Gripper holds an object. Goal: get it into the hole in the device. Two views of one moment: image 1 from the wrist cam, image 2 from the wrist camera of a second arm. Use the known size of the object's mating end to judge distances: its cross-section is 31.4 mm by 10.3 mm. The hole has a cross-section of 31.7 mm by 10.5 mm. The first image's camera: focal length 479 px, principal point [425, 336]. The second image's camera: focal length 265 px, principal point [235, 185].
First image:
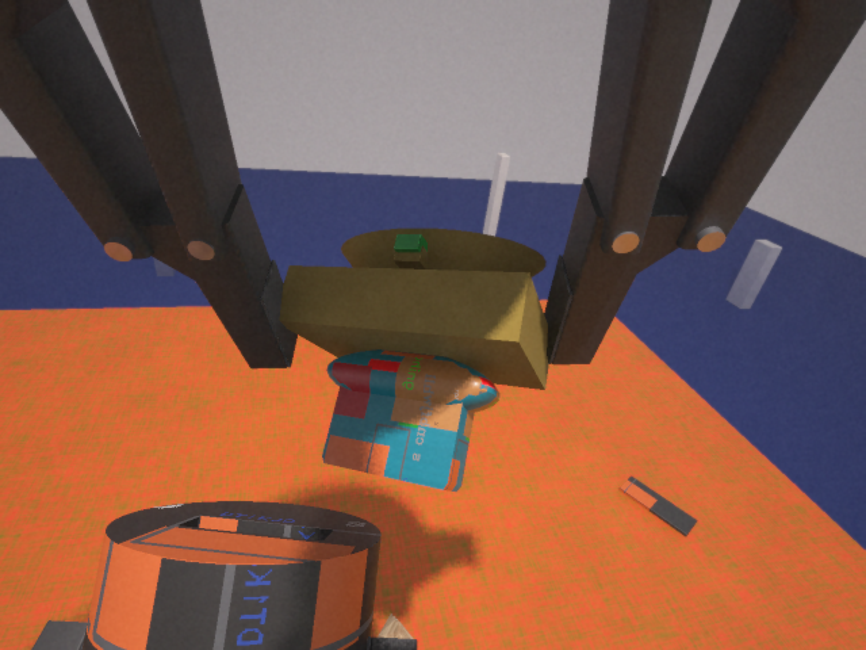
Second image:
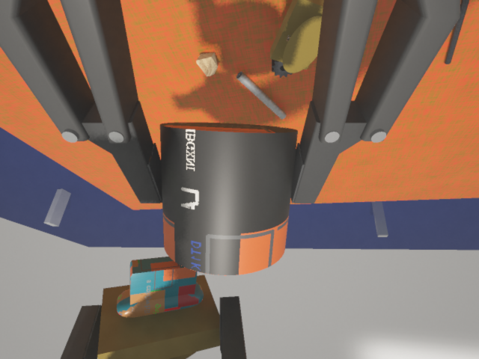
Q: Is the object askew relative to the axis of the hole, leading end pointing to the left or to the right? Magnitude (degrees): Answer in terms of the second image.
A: Right, 5 deg
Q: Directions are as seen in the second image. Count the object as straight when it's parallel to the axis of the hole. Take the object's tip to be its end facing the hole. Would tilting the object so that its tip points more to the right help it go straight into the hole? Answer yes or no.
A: no
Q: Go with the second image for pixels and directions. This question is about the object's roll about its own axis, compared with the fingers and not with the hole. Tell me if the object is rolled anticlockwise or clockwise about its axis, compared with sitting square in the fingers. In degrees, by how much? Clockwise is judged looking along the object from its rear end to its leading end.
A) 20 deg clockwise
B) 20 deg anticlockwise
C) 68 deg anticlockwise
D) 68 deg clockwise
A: A
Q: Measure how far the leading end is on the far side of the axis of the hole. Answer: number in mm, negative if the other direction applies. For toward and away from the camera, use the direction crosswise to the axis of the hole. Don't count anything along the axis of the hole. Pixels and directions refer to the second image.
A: 5.1
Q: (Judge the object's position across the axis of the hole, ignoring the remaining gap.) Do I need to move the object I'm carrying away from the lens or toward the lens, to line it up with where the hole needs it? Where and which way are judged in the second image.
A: I need to move it toward the lens.
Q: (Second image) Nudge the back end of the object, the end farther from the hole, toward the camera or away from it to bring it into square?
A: Toward the camera
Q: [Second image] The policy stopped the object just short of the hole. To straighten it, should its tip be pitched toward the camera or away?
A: Its tip should be pitched away from the camera.
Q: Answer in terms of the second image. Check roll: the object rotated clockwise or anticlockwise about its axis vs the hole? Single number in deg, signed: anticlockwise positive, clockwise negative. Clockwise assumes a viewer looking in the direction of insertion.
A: -20
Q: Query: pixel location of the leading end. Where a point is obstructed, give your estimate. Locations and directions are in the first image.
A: [389, 477]
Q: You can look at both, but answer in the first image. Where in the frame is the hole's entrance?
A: [258, 527]
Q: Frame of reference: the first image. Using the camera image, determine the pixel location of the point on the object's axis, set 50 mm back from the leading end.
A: [432, 279]
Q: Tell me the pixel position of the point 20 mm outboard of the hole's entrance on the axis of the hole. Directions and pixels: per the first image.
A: [271, 436]
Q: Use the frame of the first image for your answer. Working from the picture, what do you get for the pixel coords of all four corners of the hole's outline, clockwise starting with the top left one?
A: [177, 525], [201, 516], [333, 530], [322, 541]
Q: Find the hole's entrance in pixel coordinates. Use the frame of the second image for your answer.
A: [221, 241]
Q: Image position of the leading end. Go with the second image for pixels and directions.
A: [164, 263]
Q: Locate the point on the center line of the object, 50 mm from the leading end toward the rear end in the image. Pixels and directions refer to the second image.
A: [159, 334]
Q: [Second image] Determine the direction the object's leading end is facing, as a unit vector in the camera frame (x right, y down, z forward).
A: [0.16, -0.91, -0.37]
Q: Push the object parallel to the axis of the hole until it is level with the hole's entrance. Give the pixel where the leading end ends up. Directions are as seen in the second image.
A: [163, 238]
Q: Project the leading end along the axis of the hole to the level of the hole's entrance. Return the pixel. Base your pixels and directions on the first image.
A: [383, 539]
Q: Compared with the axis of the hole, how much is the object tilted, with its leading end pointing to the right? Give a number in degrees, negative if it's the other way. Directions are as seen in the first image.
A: -7
